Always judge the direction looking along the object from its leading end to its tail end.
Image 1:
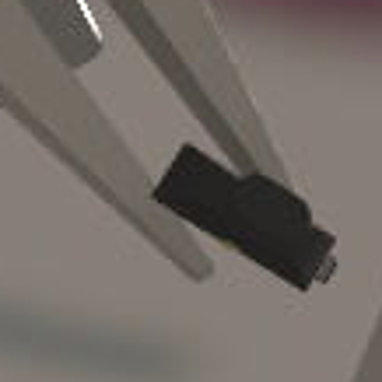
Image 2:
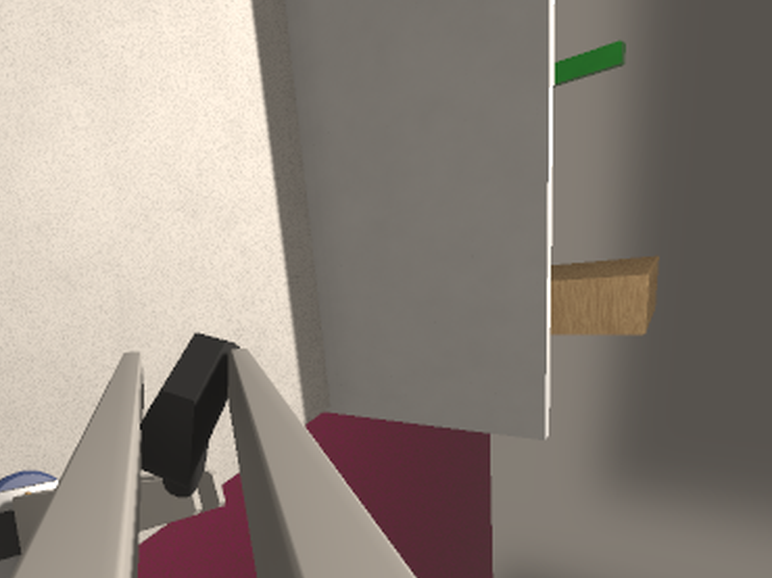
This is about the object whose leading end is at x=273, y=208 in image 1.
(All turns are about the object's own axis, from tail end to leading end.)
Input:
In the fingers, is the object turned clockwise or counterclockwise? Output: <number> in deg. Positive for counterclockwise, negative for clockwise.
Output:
24

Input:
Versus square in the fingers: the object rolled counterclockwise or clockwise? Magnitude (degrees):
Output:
24° counterclockwise

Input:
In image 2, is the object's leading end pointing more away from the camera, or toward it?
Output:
Away
